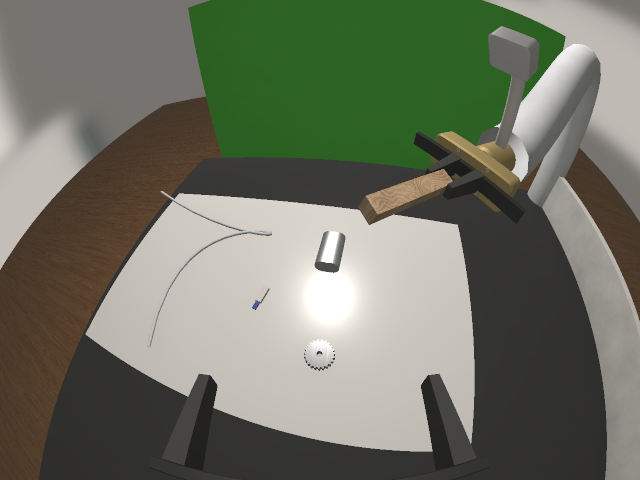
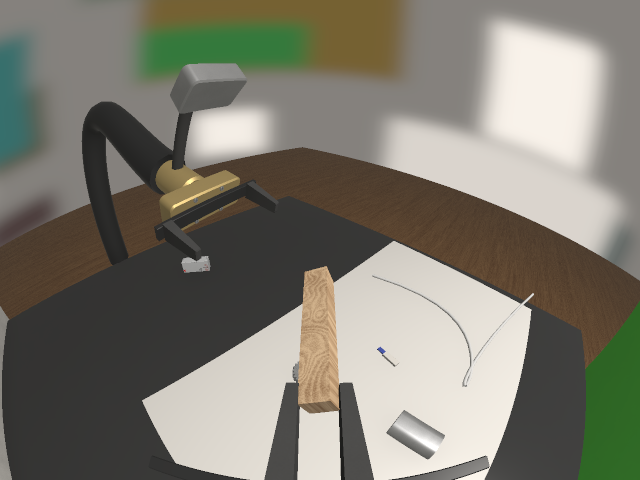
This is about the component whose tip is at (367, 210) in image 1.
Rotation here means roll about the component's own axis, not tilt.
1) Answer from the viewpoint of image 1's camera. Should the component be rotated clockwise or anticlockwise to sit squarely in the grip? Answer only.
Anticlockwise
